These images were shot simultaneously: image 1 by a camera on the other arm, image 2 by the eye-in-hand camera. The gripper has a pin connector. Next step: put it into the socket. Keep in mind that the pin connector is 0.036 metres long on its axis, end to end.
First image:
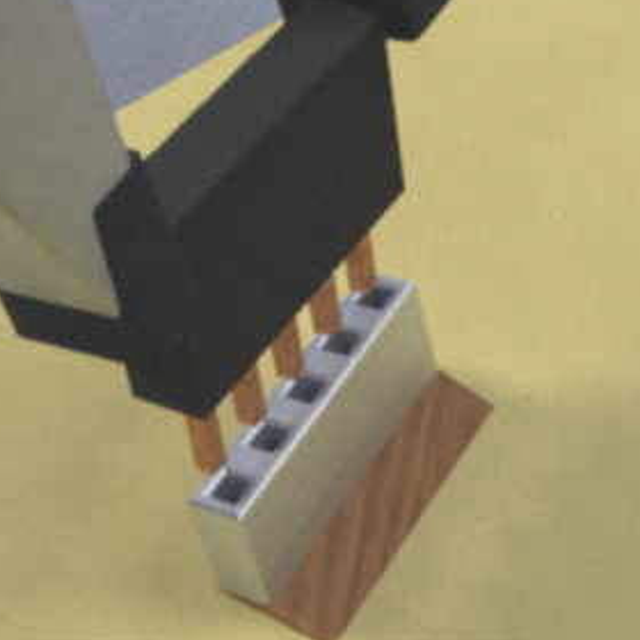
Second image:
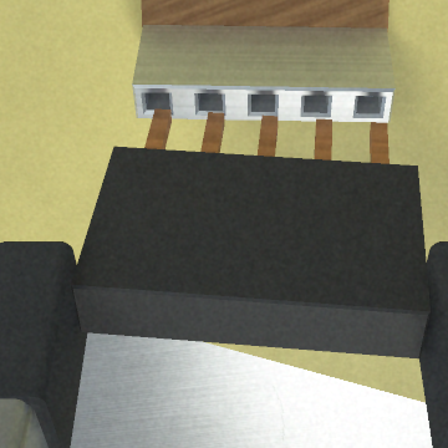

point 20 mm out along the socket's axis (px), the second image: (261, 209)
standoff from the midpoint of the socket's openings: 3 mm
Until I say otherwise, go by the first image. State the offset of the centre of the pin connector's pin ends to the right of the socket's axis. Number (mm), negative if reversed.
-1
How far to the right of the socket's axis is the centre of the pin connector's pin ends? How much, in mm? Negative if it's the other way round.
-1
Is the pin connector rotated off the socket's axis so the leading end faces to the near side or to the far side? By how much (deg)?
0°
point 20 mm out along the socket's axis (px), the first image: (263, 252)
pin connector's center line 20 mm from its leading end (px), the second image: (259, 222)
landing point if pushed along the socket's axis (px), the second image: (270, 107)
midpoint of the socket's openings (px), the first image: (304, 386)
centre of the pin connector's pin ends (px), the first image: (291, 372)
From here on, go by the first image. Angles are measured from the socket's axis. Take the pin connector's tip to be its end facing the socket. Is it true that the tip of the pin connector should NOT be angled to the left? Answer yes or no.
yes
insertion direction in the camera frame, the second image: [0.02, -0.68, 0.73]
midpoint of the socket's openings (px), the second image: (263, 105)
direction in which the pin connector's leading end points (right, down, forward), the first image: [0.14, 0.76, 0.63]
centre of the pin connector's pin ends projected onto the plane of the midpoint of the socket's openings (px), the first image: (297, 391)
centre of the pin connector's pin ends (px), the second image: (270, 121)
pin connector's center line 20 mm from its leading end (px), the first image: (264, 231)
